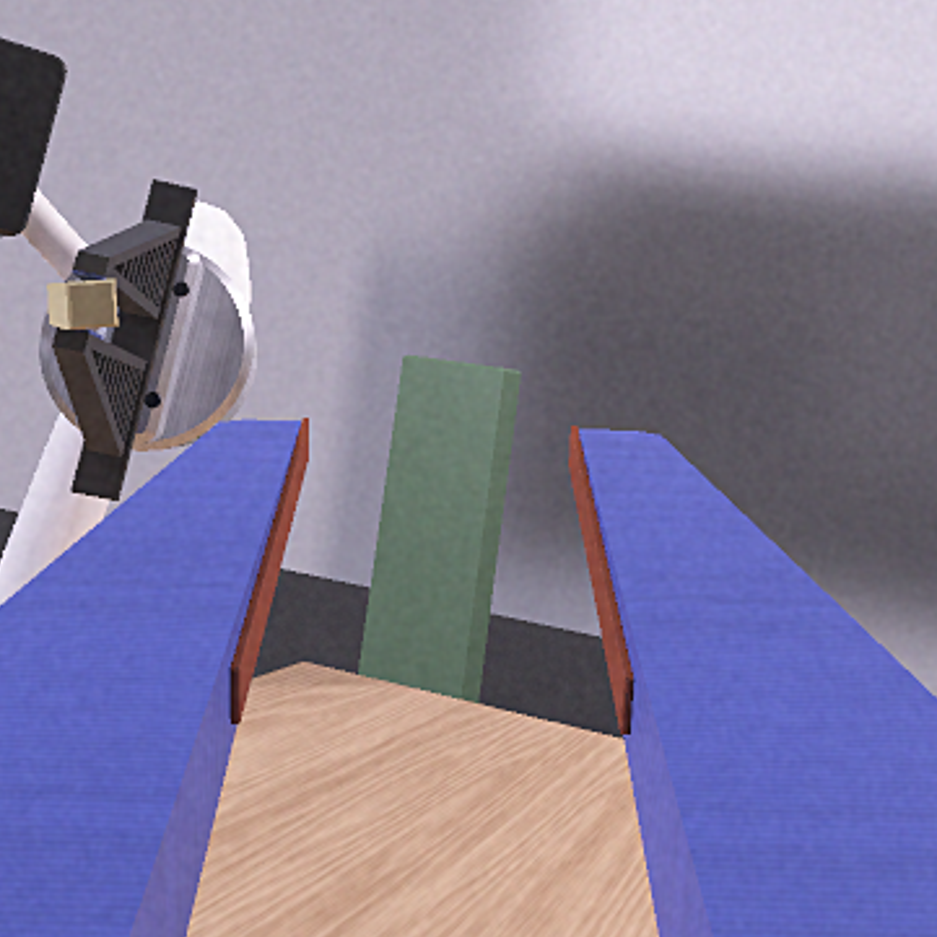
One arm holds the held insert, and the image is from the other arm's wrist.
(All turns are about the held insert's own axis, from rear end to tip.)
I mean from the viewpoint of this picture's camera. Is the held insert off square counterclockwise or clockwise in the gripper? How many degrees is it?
Counterclockwise, 18°
